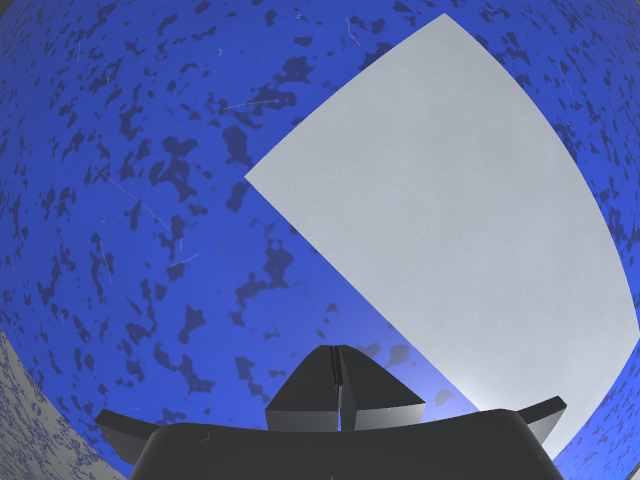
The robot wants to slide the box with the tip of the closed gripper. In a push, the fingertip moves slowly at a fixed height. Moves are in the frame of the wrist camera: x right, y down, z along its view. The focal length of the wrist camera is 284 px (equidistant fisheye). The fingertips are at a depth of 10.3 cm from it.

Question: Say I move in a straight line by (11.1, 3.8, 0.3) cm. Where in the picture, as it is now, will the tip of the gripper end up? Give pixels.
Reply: (536, 393)

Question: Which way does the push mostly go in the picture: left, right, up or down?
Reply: right

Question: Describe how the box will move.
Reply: It slides, and turns counterclockwise by about 15° (seen from above).
